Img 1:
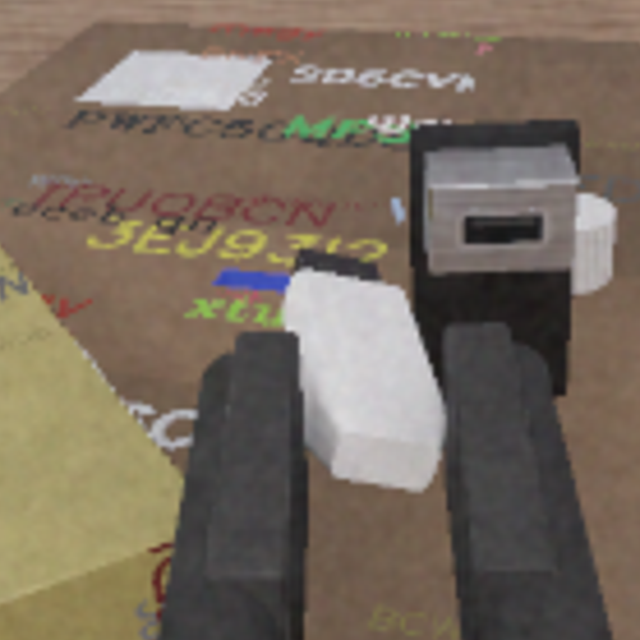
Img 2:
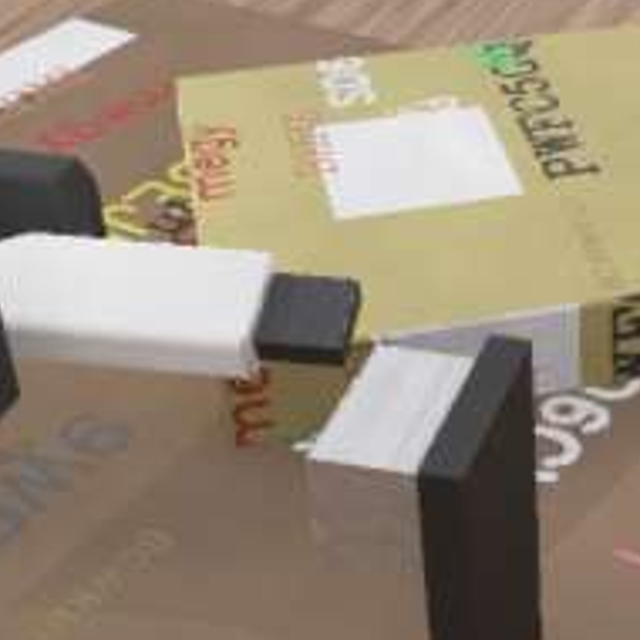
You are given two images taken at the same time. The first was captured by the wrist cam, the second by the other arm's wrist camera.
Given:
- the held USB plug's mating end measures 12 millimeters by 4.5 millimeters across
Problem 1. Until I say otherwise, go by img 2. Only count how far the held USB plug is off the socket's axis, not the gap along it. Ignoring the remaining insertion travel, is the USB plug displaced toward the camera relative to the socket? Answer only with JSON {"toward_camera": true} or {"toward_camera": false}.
{"toward_camera": false}

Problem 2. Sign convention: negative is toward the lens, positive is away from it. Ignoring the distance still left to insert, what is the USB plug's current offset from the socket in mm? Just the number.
20.9

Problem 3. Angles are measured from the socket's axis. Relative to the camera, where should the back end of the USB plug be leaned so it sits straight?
Away from the camera

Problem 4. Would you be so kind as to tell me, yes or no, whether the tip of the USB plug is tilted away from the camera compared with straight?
Yes

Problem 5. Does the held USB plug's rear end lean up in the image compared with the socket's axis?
No

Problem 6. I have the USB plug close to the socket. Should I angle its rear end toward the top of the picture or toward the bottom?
Top

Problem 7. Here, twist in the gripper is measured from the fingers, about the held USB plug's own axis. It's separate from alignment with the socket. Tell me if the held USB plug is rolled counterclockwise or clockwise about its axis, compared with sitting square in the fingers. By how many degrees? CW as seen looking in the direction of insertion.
Clockwise, 18°

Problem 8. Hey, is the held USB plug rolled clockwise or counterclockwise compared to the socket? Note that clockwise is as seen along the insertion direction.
Clockwise
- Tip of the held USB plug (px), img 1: (333, 267)
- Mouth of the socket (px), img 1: (502, 229)
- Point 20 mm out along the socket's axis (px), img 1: (517, 291)
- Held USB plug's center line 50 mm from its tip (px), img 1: (382, 450)
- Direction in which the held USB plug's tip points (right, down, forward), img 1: [-0.10, -0.49, 0.87]
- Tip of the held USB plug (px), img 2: (351, 323)
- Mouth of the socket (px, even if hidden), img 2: (347, 449)
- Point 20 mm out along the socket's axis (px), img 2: (194, 425)
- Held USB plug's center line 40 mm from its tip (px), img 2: (64, 298)
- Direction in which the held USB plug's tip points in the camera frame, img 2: [0.99, 0.08, -0.08]
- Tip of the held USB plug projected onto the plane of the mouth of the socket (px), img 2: (419, 332)
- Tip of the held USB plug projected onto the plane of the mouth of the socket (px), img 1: (334, 238)

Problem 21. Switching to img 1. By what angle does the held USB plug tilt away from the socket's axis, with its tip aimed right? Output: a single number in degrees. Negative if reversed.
-7

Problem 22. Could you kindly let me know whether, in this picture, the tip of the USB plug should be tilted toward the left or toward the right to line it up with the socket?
The tip should be tilted toward the right.

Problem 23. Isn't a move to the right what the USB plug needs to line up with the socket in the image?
Yes
